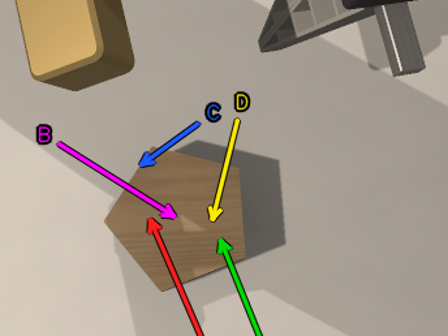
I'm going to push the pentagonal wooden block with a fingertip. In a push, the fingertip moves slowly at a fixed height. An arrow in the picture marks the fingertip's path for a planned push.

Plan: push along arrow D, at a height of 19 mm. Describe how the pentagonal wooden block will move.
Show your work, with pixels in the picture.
The push goes from (237, 120) to (212, 219).
In the picture, it goes mostly down.
The center of mass is at (181, 219).
The push's line passes right of the center of mass.
Pushing down, right of the center of mass, turns it clockwise.
Answer: It slides, and turns clockwise by about 30° (seen from above).
